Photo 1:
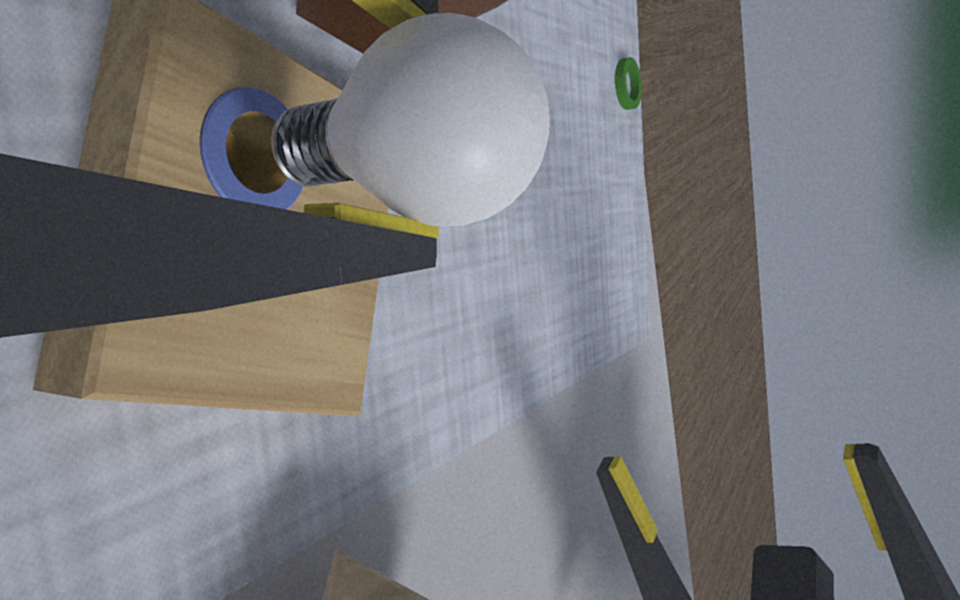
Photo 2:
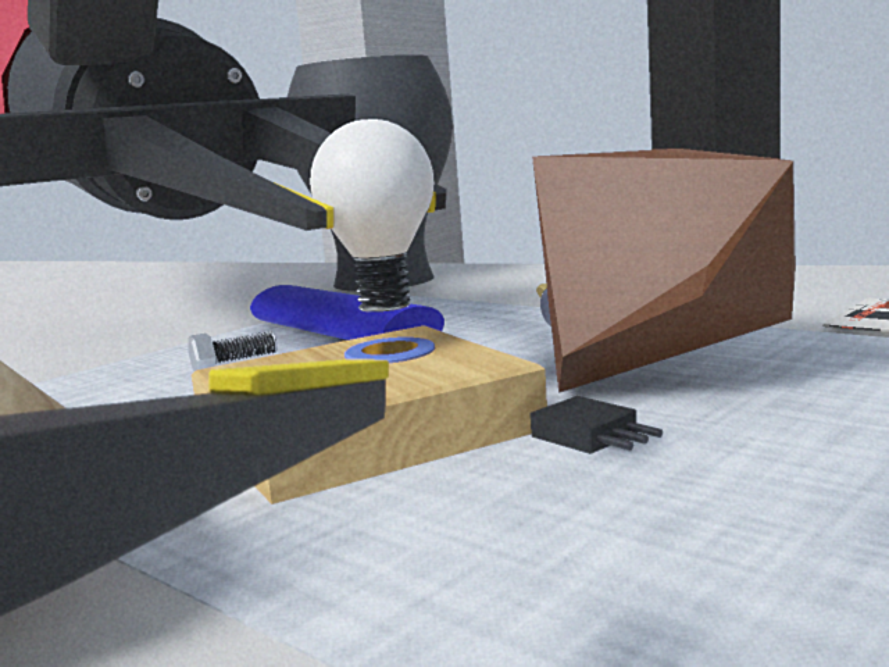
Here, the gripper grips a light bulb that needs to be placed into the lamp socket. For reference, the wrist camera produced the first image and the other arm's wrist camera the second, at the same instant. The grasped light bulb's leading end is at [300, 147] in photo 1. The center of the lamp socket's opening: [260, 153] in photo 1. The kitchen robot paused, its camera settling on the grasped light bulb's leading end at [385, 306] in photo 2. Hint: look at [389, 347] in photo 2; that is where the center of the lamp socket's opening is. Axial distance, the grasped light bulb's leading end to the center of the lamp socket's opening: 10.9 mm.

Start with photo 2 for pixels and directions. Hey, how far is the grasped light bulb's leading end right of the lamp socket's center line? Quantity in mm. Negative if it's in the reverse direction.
0

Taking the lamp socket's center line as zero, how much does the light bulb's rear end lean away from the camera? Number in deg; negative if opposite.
+1

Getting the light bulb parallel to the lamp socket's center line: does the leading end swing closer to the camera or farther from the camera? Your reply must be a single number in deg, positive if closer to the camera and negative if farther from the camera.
-1
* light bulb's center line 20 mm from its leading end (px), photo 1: [386, 133]
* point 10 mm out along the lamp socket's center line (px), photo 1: [297, 147]
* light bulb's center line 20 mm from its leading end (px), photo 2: [377, 229]
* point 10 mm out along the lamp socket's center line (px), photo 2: [385, 310]
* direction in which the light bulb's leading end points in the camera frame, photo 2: [0.08, 0.97, 0.22]
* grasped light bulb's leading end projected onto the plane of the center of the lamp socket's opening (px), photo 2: [389, 347]
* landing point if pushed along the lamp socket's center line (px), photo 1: [259, 153]
